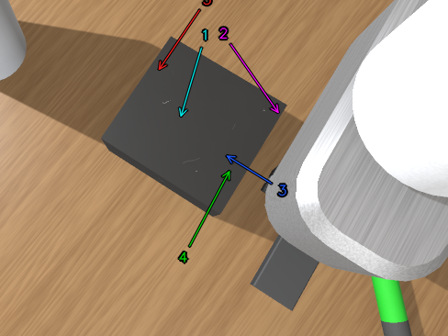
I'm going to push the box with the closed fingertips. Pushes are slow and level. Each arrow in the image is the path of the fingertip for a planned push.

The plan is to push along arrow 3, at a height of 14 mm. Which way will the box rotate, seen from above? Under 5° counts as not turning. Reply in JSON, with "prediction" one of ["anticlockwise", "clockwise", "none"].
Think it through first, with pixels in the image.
The push goes from (271, 183) to (227, 156).
In the image, it goes mostly left.
The center of mass is at (192, 129).
The push's line passes through the center of mass.
Pushing left, through the center of mass, slides it with almost no turn.
Answer: {"prediction": "none"}
